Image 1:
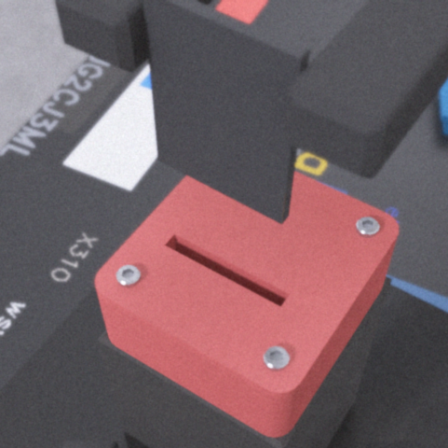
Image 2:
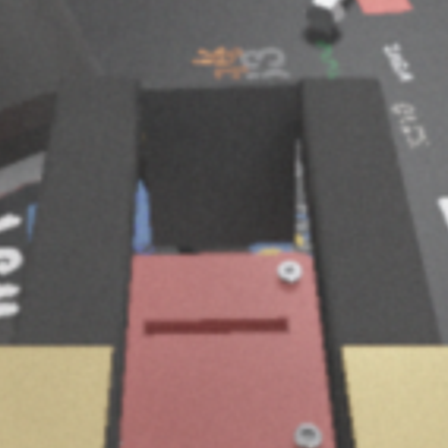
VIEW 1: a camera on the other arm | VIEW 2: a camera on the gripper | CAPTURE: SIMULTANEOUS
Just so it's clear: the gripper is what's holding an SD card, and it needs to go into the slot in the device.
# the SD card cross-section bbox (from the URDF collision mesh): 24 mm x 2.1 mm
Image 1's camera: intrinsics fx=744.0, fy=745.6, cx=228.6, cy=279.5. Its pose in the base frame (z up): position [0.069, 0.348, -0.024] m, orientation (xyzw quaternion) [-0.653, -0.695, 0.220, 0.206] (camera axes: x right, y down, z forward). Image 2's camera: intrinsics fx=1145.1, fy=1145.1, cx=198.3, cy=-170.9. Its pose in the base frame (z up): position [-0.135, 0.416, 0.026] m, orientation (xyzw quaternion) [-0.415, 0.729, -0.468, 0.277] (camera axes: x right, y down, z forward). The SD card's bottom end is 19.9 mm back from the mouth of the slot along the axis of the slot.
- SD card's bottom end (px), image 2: (223, 242)
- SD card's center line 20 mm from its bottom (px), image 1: (222, 91)
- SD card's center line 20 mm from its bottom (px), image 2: (220, 145)
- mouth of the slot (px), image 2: (216, 326)
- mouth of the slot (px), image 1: (225, 269)
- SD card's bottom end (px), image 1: (221, 188)
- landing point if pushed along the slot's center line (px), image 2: (224, 331)
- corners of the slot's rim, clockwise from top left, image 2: (143, 320), (288, 317), (289, 332), (143, 335)
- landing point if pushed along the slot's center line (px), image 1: (222, 262)
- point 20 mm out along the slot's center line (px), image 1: (225, 195)

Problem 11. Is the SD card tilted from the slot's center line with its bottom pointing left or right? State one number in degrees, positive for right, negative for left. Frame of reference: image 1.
-1

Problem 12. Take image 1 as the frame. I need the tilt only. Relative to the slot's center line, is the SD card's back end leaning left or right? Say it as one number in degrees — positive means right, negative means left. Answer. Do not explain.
1

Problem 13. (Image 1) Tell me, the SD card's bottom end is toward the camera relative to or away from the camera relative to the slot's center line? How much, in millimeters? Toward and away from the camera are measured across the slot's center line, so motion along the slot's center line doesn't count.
2 mm away

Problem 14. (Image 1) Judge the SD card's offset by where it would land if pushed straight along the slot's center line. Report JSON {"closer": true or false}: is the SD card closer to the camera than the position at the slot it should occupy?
{"closer": false}

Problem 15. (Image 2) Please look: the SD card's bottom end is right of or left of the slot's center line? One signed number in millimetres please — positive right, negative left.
1
